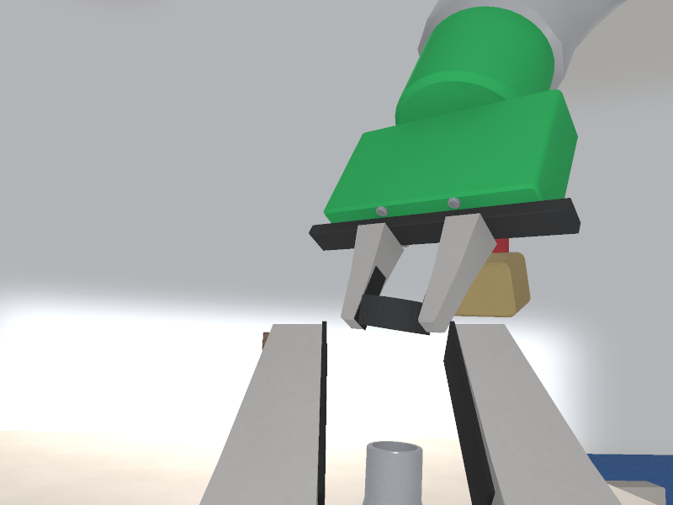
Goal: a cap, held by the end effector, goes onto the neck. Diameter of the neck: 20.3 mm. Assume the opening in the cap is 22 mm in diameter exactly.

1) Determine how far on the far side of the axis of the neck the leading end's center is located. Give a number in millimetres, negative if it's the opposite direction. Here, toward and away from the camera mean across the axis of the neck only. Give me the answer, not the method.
2
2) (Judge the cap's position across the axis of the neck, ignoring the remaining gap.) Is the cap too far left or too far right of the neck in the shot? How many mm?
Left, 2 mm
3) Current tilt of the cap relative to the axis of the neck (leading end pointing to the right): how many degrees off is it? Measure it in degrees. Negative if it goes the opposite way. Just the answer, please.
-6
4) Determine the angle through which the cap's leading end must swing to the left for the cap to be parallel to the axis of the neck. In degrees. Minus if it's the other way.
-6
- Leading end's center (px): [393, 329]
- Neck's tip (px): [394, 446]
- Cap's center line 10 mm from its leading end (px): [397, 303]
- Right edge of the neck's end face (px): [421, 448]
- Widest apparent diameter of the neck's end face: 54 px
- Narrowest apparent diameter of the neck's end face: 11 px
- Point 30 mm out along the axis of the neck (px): [397, 362]
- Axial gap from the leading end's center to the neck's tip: 42 mm
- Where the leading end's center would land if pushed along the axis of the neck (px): [389, 444]
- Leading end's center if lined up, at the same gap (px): [398, 329]
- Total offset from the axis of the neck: 3 mm
